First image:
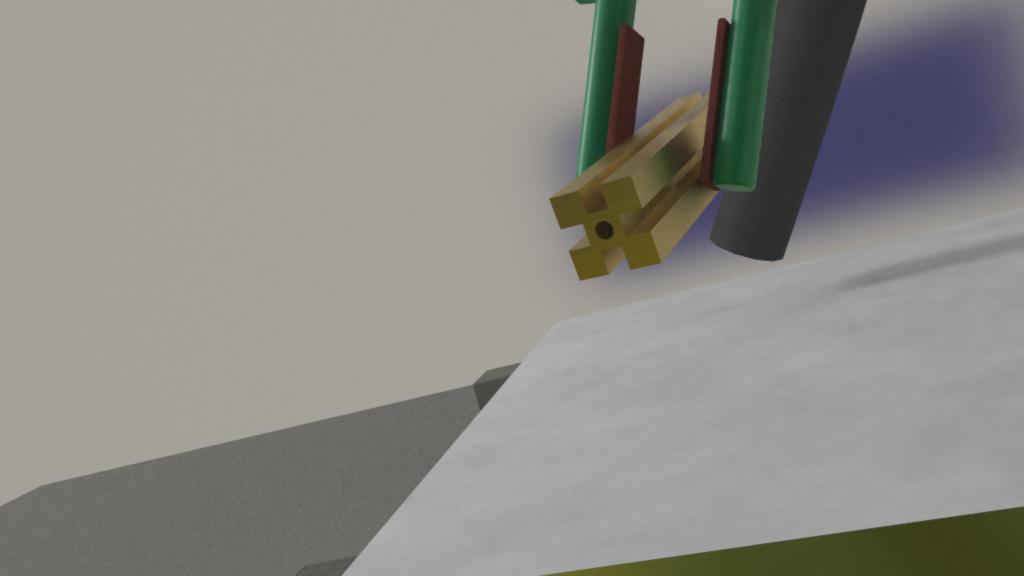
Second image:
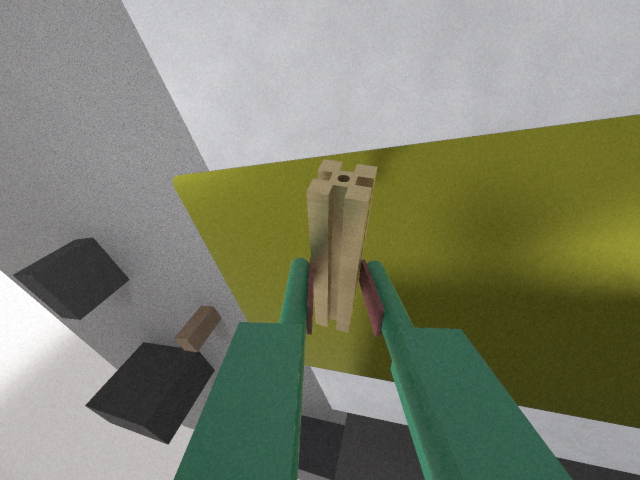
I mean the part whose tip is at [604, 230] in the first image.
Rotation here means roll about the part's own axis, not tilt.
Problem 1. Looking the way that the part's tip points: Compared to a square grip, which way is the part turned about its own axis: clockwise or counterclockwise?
clockwise

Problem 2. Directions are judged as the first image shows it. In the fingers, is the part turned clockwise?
no

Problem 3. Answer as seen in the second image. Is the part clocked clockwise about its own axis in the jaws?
yes

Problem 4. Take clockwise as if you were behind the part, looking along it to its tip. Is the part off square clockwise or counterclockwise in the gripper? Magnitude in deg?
clockwise, 16.2°

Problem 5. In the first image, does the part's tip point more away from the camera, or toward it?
toward
